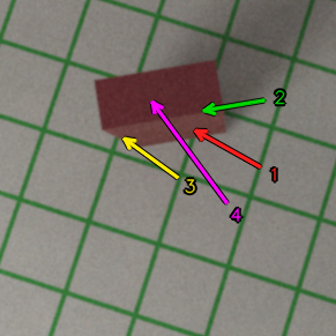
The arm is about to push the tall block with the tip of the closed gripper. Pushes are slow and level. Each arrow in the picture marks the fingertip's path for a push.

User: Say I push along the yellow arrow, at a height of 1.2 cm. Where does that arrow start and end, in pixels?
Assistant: From (177, 177) to (124, 138)

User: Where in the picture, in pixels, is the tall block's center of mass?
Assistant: (170, 110)

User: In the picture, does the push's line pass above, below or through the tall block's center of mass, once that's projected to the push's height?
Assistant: Below it

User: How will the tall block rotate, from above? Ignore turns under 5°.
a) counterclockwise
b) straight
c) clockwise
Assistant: c
